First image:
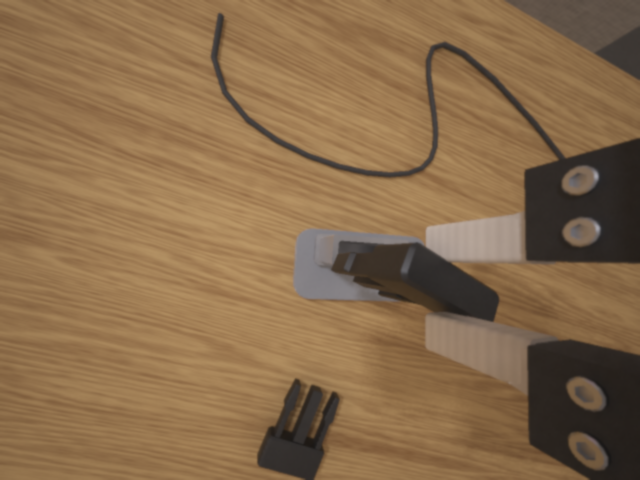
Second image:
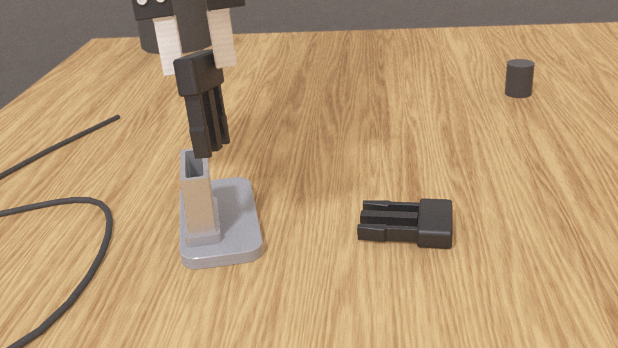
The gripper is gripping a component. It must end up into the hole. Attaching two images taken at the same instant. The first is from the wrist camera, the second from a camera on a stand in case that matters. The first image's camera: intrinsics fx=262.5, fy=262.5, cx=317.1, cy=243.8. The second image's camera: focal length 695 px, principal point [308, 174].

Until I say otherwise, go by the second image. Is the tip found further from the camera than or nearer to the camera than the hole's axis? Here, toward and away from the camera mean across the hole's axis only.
nearer
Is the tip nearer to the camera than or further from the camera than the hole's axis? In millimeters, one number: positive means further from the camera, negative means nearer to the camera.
-7.8
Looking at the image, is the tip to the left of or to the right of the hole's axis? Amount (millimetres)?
right, 10.0 mm
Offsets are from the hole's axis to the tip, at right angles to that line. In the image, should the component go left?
Yes
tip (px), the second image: [213, 150]
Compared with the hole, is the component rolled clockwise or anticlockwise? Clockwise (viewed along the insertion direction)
clockwise
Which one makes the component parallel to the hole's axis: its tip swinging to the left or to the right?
left
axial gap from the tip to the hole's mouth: 8.9 mm
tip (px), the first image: [361, 275]
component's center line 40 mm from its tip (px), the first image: [438, 285]
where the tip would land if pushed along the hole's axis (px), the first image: [354, 273]
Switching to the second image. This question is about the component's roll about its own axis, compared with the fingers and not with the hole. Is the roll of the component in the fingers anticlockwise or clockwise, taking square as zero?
clockwise
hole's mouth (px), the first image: [371, 252]
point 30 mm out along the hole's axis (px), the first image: [405, 253]
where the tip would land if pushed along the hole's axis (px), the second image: [215, 167]
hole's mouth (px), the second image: [193, 163]
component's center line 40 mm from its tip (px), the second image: [198, 66]
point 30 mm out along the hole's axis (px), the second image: [185, 105]
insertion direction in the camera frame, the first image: [-0.19, 0.01, 0.98]
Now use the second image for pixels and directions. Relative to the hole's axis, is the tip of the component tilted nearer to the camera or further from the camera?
nearer
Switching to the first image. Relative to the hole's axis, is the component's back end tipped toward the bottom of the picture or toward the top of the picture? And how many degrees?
up, 3°
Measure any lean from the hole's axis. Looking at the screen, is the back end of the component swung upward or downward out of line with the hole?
upward
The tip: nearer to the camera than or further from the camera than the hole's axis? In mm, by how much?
nearer, 6.7 mm
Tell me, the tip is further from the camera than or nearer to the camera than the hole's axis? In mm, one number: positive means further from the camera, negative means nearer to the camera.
-6.7
